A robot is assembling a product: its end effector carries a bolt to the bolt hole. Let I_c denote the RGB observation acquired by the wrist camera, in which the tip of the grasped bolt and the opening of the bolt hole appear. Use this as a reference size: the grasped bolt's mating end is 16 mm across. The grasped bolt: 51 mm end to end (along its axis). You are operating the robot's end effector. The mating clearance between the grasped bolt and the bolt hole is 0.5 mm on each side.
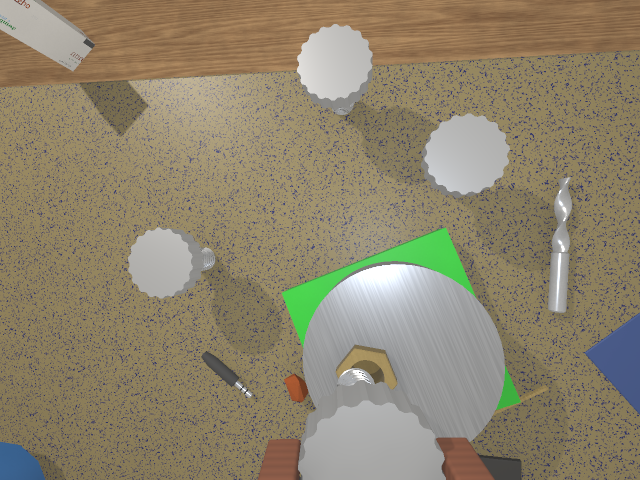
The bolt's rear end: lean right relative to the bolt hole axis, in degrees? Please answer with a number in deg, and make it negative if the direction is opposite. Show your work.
Tip at [355, 386]
50 mm back along its center line: [371, 472]
If it were straight, that would be at [347, 466]
The difference has a component of 24.9 px right
At about 3.89 px/mm, that's 24.9 / 3.89 = 6.4 mm
Its rear end leans asin(6.4 / 50) = 7° that way, so its tip points left
So: 7
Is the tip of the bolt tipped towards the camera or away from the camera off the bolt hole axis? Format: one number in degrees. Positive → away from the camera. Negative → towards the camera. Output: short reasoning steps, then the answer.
If it were straight, the bolt would be seen about 23° from end-on
It's seen about 25° from end-on
Its rear end leans 25 - 23 = 2° away from the camera, so its tip points towards the camera
So: -2
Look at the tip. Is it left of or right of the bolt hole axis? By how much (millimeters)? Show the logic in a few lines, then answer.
Tip at [355, 386], bolt hole at [366, 378]
Gap along the axis ≈ 22.0 mm
Pushed straight in, it lands at [357, 366]
Its miss has a component of 9.5 px left
Scale that way ≈ 2.14 px/mm
Offset = 9.5 / 2.14 = 4.4 mm
So: left, 4.4 mm
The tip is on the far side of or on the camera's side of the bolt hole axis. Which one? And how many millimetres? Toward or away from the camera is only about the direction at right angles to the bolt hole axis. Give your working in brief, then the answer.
Tip at [355, 386], bolt hole at [366, 378]
Gap along the axis ≈ 22.0 mm
Pushed straight in, it lands at [357, 366]
Its miss has a component of 10.5 px towards the camera
Scale that way ≈ 2.11 px/mm
Offset = 10.5 / 2.11 = 5.0 mm
So: camera's side, 5.0 mm
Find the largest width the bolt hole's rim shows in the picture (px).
37 px
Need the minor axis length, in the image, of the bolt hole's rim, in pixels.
35 px
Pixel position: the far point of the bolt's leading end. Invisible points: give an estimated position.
[354, 403]
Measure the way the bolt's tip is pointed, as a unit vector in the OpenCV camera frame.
[0.02, -0.02, 1.00]
